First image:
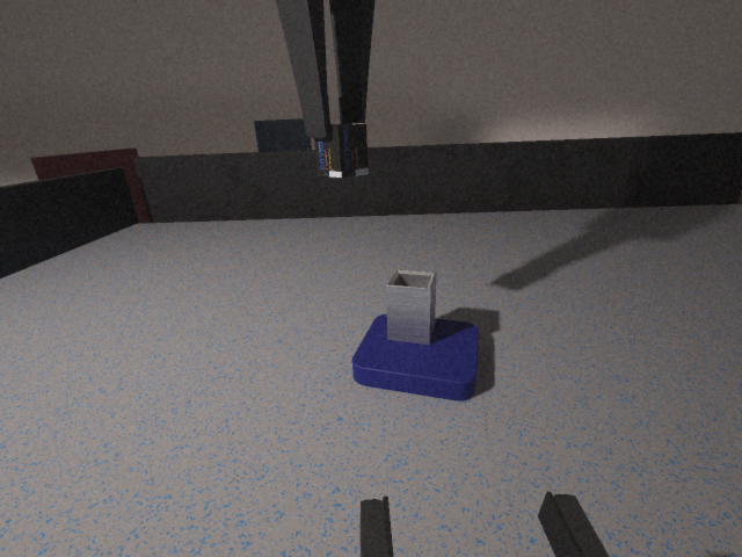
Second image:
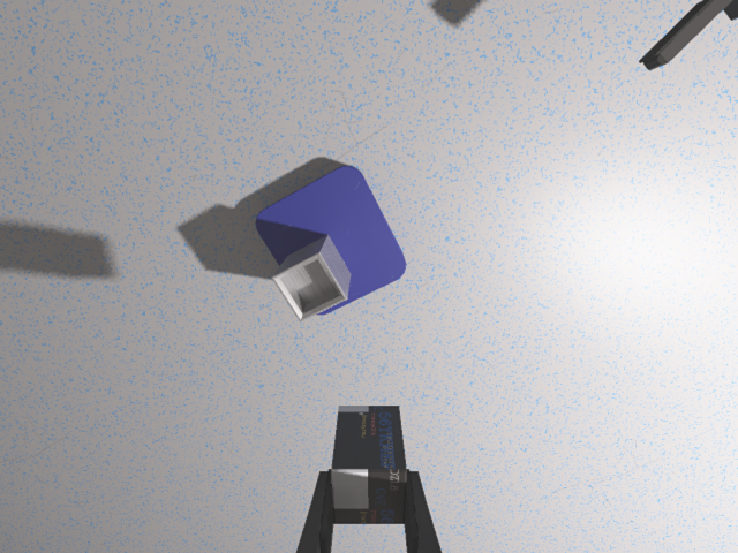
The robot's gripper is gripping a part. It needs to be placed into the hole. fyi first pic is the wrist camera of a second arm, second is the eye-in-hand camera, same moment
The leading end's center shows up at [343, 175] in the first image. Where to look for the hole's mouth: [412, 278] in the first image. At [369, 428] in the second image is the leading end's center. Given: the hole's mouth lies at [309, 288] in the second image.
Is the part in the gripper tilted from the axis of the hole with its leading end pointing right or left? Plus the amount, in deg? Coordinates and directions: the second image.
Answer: 0°
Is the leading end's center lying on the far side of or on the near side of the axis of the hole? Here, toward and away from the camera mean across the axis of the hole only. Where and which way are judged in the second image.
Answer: Far side
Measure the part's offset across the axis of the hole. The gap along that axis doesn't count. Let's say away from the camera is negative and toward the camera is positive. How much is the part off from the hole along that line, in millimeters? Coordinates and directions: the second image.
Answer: -23.2 mm
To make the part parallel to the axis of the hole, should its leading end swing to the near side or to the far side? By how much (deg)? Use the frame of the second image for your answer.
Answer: 0°
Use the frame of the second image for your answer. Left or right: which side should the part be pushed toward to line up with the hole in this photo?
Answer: left
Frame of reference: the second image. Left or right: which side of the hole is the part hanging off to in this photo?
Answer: right
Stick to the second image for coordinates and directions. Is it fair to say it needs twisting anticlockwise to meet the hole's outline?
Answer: Yes
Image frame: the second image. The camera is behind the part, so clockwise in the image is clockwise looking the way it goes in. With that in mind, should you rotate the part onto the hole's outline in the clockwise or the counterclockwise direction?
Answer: Rotate it in the counterclockwise direction.
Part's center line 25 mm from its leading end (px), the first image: [340, 132]
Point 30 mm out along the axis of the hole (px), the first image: [412, 237]
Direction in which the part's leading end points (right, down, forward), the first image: [0.04, 0.92, 0.39]
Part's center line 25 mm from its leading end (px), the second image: [369, 485]
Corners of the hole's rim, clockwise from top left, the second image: [279, 279], [317, 260], [339, 297], [302, 315]
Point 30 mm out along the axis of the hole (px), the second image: [299, 311]
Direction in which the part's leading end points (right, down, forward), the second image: [0.00, -0.33, 0.94]
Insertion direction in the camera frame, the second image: [0.00, -0.33, 0.94]
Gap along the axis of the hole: 73.5 mm
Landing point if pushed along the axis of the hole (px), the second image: [369, 336]
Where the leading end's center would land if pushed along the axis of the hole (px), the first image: [350, 282]
